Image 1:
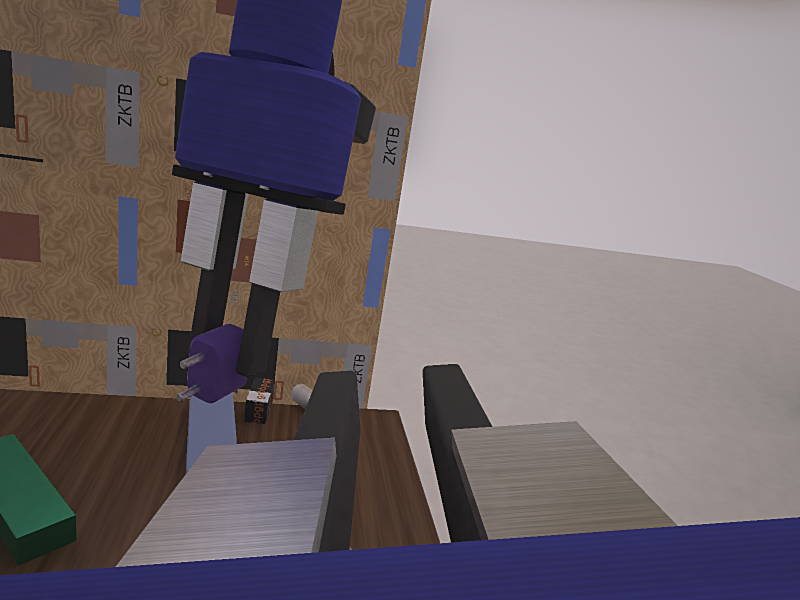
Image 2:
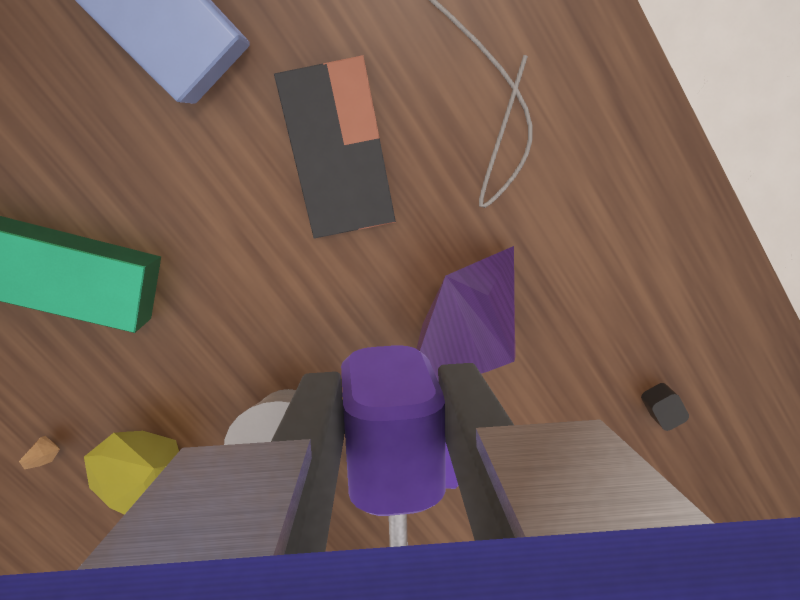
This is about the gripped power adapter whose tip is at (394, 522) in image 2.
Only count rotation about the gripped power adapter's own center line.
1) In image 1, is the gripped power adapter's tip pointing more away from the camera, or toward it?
Toward
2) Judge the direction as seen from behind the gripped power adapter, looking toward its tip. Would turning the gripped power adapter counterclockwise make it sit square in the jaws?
No
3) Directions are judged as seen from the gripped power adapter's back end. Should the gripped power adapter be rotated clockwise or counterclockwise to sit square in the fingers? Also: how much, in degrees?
4° clockwise
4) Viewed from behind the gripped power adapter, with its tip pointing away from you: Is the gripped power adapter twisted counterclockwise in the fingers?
Yes
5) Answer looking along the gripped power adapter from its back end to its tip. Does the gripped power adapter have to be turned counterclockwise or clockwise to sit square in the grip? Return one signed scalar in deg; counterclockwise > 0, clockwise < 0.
-4
